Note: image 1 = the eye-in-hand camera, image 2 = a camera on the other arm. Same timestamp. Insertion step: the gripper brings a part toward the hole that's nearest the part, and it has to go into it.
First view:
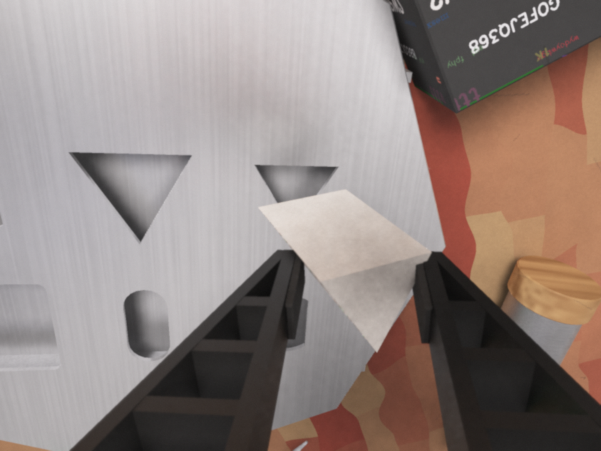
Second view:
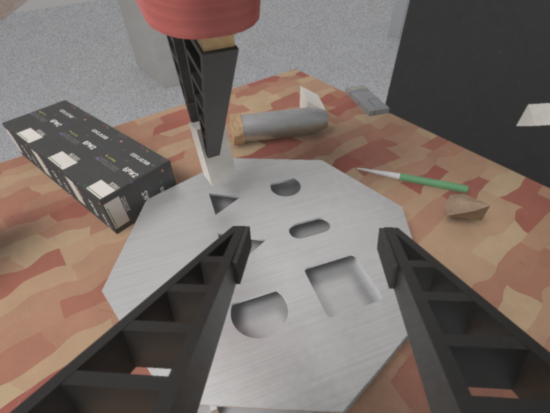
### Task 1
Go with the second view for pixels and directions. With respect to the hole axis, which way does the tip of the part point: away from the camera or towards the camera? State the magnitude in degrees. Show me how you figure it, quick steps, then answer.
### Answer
Tip at [217, 177]
10 mm back along its center line: [214, 164]
If it were straight, that would be at [215, 166]
The difference has a component of 2.1 px away from the camera
At about 0.83 px/mm, that's 2.1 / 0.83 = 2.5 mm
Its tail end leans asin(2.5 / 10) = 14° that way, so its tip points towards the camera
Answer: 14 deg towards
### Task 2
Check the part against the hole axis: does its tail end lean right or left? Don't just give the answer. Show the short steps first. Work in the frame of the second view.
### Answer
Tip at [217, 177]
10 mm back along its center line: [214, 164]
If it were straight, that would be at [215, 166]
The difference has a component of 1.2 px left
At about 1.43 px/mm, that's 1.2 / 1.43 = 0.8 mm
Its tail end leans asin(0.8 / 10) = 5° that way, so its tip points right
Answer: Left
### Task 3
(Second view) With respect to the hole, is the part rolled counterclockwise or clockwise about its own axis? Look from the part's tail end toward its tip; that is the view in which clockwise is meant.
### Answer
Counterclockwise
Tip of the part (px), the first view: [304, 222]
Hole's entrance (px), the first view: [295, 188]
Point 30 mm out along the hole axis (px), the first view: [307, 232]
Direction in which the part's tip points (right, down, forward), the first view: [-0.38, -0.39, 0.84]
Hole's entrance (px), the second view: [221, 201]
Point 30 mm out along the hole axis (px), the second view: [216, 170]
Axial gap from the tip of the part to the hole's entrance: 24.1 mm
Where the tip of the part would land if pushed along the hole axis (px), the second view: [221, 201]
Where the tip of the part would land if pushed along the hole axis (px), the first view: [295, 188]
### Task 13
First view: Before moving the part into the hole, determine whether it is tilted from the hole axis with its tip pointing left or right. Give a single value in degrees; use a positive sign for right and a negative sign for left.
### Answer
-16
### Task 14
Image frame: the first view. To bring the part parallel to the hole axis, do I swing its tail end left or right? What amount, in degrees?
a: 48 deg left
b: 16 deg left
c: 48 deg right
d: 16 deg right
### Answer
b
